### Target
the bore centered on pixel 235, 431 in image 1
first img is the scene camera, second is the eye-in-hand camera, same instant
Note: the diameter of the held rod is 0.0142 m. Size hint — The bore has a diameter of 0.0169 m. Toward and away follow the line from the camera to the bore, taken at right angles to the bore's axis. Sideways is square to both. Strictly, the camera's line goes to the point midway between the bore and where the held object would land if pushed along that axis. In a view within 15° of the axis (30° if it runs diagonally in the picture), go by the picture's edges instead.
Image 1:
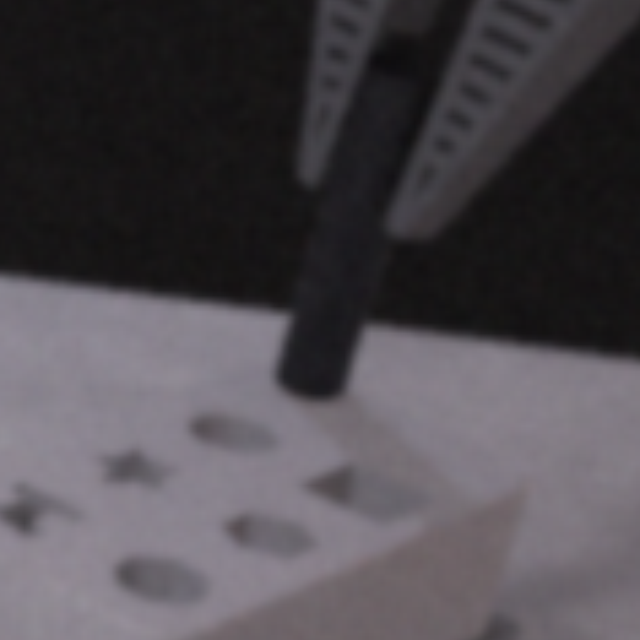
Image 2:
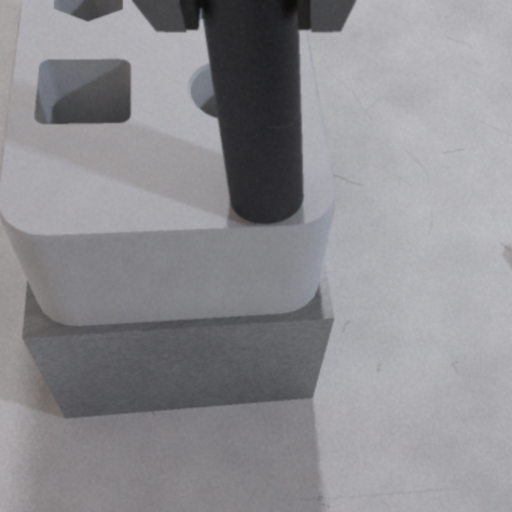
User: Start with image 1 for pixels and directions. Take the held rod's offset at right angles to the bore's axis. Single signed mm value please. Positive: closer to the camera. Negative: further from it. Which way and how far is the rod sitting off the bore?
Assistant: -28.4
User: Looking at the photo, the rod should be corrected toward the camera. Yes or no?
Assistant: Yes
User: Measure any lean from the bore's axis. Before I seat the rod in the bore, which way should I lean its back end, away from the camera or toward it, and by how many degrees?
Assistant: Away from the camera, by 8 degrees.
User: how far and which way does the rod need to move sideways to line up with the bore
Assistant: 11.4 mm left
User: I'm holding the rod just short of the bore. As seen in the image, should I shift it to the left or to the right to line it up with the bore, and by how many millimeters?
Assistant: To the left, 11.4 mm
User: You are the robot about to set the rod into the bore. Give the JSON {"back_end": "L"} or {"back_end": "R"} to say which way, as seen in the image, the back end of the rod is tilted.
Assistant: {"back_end": "R"}
